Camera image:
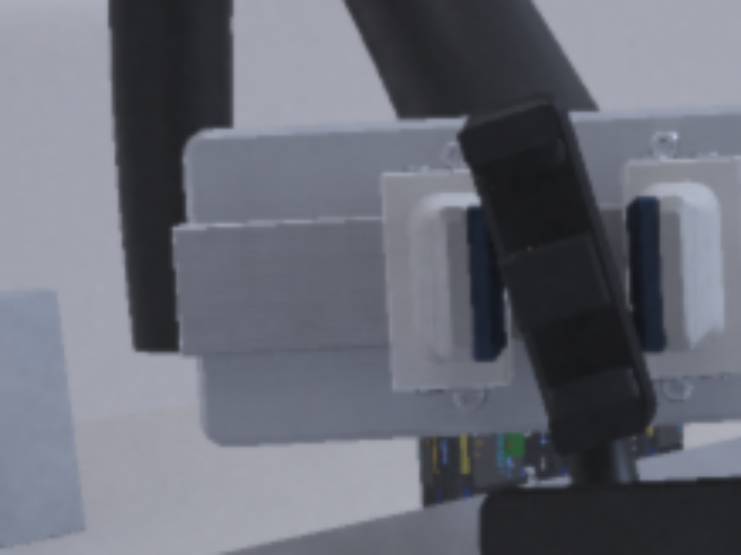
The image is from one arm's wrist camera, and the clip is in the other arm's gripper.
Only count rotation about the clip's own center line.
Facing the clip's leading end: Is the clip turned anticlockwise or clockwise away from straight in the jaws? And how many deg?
14° anticlockwise

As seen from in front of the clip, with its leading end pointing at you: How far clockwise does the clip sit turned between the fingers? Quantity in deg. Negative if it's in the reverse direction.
-14

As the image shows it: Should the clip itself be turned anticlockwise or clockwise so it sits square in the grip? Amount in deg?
14° clockwise
